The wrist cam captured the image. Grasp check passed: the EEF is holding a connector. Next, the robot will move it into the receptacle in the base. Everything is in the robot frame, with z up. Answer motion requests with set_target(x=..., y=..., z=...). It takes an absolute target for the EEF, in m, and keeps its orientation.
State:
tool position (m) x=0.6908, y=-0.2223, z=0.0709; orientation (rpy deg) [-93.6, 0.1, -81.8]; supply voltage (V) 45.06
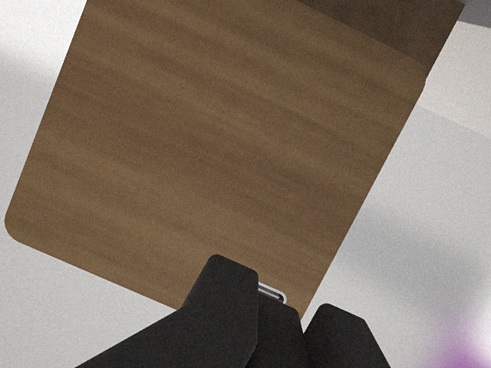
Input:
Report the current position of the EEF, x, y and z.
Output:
x=0.6908, y=-0.2223, z=0.0709
